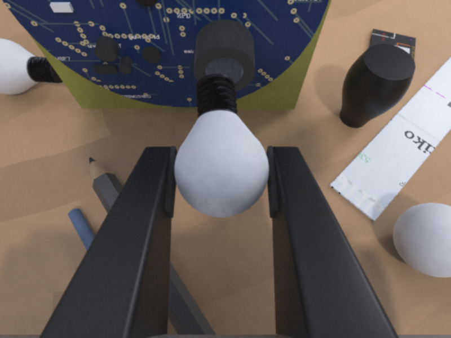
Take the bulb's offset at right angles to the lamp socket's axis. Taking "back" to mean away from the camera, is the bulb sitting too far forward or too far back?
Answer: too far forward
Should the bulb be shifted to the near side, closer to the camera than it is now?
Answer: No
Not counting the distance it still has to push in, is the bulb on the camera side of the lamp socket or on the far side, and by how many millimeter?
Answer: On the camera side, 7.1 mm.
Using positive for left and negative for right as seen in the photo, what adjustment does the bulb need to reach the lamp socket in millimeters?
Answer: -2.8 mm
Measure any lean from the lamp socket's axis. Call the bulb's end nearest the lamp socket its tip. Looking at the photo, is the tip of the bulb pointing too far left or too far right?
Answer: It's pointing too far left.
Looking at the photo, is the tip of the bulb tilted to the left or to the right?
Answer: To the left.
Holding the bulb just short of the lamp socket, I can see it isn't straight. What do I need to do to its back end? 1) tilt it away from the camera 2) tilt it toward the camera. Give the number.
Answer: 2
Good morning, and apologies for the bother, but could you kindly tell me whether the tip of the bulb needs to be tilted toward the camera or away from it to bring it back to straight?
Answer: Away
